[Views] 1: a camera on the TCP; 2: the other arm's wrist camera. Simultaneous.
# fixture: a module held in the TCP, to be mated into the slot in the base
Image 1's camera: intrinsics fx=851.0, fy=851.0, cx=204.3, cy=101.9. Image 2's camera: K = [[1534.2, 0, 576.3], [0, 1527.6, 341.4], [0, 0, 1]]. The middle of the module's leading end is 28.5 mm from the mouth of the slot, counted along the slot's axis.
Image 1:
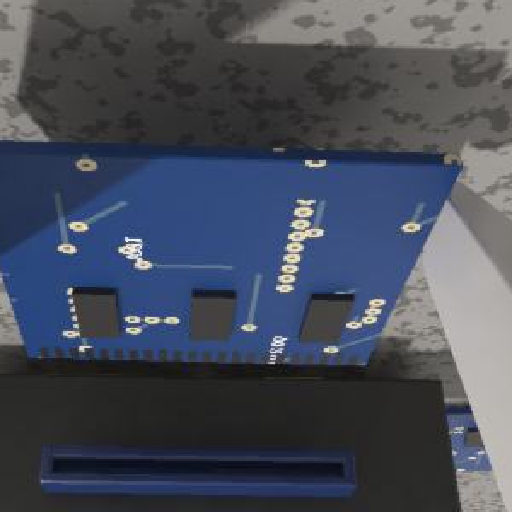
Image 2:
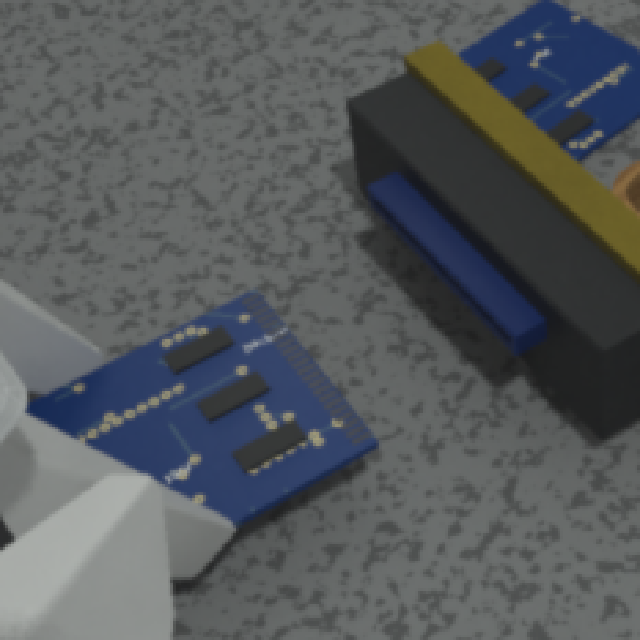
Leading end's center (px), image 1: [197, 356]
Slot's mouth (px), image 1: [198, 465]
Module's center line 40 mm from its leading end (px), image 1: [209, 206]
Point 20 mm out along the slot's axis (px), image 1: [199, 430]
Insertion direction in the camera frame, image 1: [-0.01, 0.59, 0.81]
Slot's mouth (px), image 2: [437, 268]
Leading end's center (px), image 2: [315, 363]
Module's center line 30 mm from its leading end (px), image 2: [170, 441]
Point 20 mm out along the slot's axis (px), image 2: [348, 315]
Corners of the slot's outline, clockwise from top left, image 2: [372, 197], [508, 337], [509, 344], [373, 204]
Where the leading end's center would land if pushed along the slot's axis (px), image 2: [441, 296]
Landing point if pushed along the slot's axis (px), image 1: [196, 417]
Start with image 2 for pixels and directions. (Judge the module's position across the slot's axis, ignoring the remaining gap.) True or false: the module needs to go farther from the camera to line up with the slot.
False
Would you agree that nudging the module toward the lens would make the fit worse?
No
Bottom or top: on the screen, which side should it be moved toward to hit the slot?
top
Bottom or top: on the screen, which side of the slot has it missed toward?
bottom
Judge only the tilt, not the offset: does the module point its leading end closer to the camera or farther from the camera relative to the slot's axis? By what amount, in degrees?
Closer, 2°
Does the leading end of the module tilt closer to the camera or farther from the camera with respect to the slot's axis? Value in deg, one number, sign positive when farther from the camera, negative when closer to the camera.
-2
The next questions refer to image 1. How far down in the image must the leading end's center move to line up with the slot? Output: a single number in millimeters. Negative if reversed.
+7.6
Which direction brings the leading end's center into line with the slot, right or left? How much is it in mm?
Right, 0.3 mm
